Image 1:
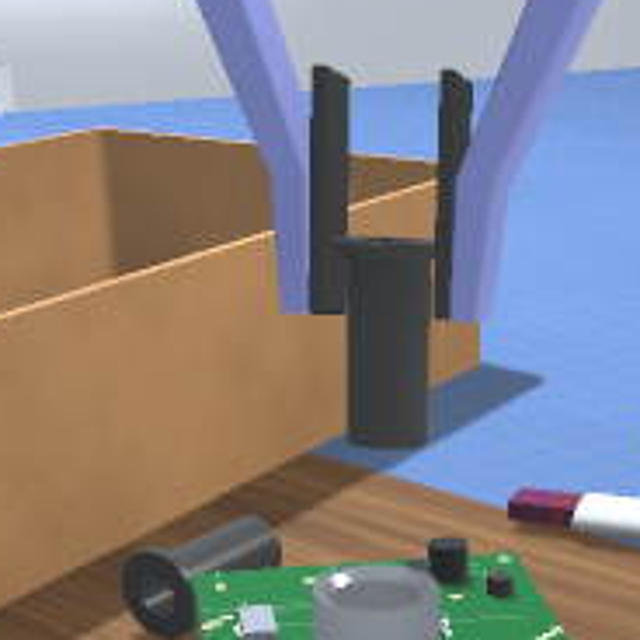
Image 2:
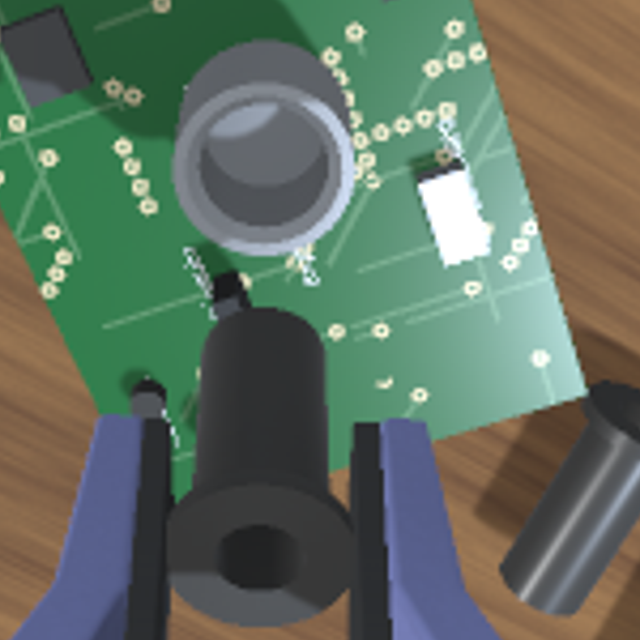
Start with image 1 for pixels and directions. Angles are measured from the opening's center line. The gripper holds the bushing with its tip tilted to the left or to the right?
The tip is tilted to the left.
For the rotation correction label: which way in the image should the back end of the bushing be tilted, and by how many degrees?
Left, 2°
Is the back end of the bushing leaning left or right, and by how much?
Right, 2°
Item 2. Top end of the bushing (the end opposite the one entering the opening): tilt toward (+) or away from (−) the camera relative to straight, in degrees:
-7°
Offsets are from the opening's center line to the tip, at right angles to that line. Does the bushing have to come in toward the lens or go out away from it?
in
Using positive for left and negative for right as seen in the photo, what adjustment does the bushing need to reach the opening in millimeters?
+2.3 mm
